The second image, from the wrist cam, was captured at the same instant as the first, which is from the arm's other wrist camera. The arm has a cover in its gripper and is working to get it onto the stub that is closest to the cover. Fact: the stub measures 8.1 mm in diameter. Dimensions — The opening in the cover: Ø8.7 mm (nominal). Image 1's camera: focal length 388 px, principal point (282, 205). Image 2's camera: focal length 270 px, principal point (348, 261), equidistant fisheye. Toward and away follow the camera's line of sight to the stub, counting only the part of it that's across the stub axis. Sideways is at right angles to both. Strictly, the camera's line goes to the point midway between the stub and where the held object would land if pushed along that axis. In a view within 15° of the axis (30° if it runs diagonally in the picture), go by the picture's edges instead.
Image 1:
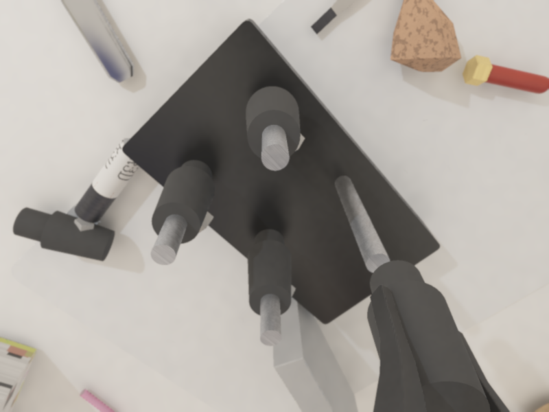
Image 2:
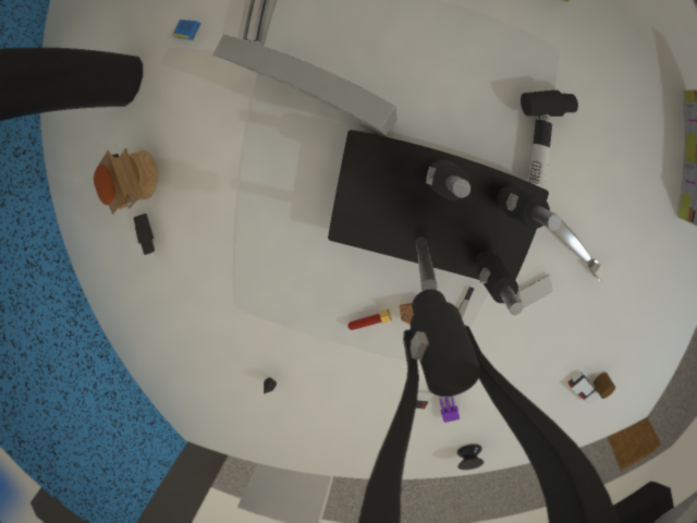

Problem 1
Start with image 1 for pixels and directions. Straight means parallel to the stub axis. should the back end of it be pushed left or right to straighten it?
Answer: right
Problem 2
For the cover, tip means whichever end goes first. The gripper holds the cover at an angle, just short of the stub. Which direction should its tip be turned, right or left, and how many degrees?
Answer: Left, 3.4 degrees
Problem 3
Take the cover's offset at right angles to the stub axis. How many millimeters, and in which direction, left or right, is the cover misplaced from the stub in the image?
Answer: 2.7 mm, right
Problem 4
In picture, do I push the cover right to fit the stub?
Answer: No
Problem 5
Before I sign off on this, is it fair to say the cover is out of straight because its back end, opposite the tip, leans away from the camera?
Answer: No
